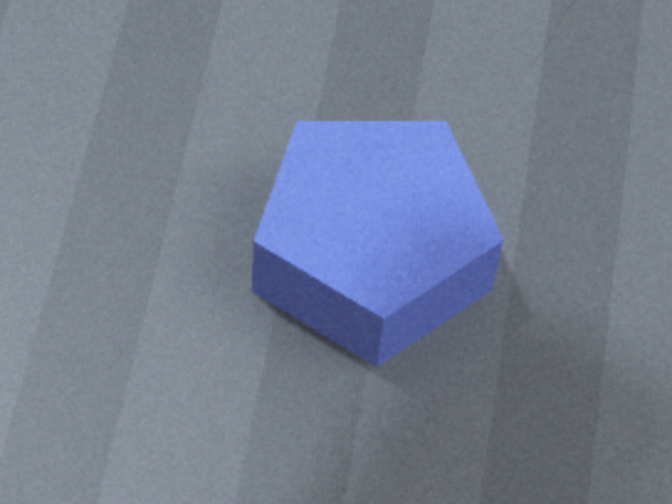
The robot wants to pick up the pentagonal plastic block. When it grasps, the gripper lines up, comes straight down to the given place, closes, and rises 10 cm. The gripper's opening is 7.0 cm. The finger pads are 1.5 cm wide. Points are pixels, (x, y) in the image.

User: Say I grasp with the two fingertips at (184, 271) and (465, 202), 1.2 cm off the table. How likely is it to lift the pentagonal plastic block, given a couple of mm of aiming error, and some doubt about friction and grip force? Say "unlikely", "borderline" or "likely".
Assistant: borderline
